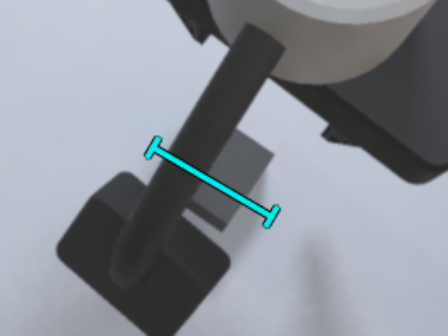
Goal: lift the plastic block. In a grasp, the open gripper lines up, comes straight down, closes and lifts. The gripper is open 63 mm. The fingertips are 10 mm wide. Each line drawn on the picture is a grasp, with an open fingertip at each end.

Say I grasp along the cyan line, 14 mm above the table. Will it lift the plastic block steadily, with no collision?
Yes.
